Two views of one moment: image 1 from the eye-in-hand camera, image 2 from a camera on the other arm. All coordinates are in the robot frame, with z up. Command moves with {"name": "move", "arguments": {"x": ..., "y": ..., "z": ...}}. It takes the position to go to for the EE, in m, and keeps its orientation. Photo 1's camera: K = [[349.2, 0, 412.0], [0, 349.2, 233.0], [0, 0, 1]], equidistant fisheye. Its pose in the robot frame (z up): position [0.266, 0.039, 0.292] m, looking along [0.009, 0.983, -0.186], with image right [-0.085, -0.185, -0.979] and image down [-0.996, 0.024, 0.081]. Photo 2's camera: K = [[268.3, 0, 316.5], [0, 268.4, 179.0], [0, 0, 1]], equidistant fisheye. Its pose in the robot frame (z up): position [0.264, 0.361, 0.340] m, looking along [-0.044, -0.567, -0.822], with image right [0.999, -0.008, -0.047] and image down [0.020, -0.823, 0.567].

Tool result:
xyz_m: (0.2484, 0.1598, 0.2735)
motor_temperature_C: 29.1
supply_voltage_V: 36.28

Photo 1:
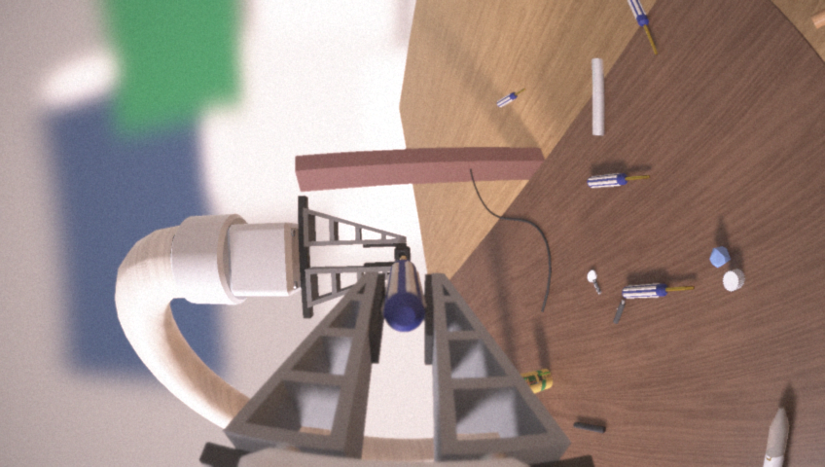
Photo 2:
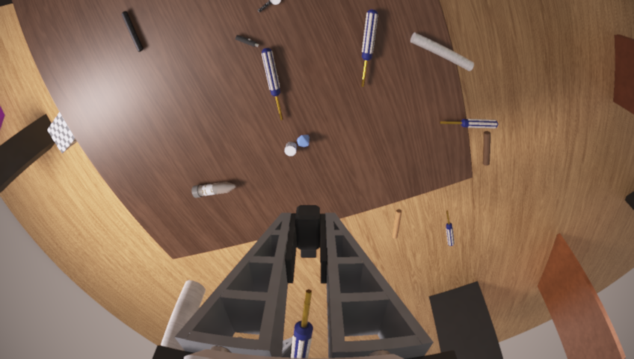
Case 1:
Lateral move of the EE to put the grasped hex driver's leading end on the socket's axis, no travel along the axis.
{"name": "move", "arguments": {"x": 0.2490, "y": 0.1600, "z": 0.2744}}
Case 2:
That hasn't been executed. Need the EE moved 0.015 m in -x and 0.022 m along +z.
{"name": "move", "arguments": {"x": 0.2334, "y": 0.1598, "z": 0.2955}}
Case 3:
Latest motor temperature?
29.1 C
